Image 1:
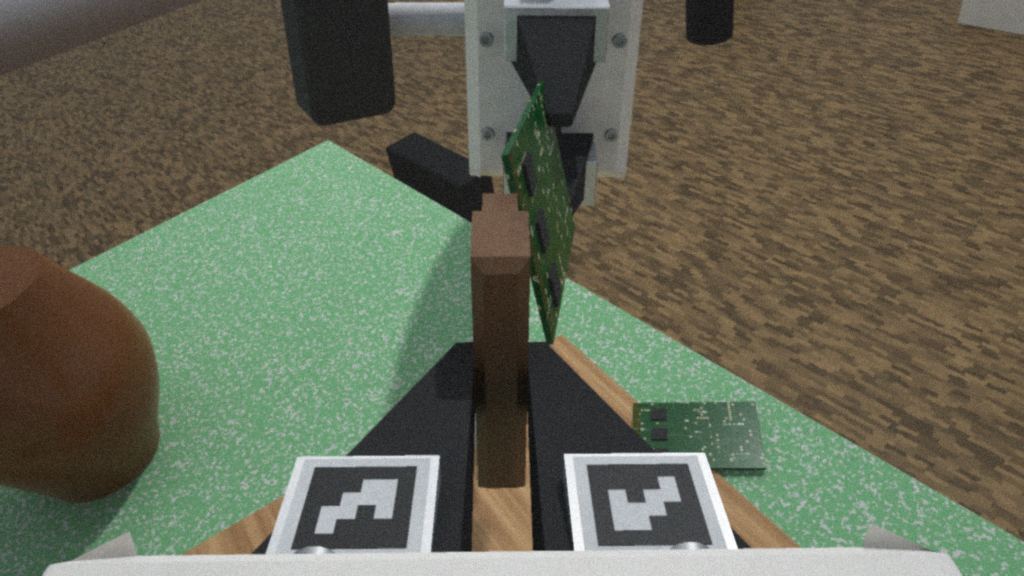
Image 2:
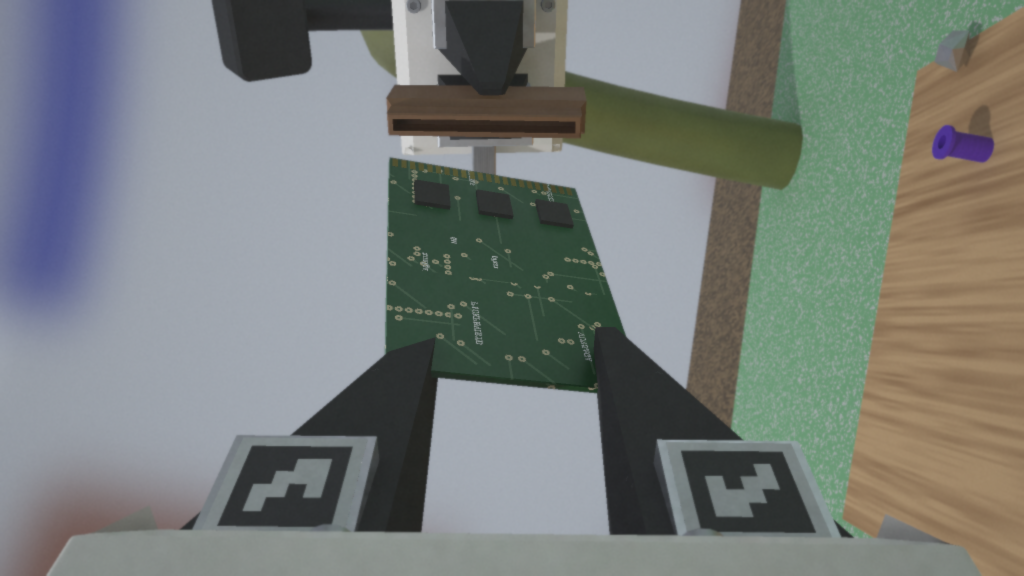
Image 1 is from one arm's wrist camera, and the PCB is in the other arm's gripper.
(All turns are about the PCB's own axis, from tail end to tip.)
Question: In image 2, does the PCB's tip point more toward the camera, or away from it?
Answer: away

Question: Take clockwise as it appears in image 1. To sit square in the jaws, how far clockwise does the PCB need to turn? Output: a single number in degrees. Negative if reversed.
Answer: 14

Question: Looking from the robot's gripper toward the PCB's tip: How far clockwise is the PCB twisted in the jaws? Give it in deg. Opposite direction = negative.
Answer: 14

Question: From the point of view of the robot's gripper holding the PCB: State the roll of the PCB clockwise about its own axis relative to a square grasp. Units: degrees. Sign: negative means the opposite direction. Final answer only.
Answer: 14
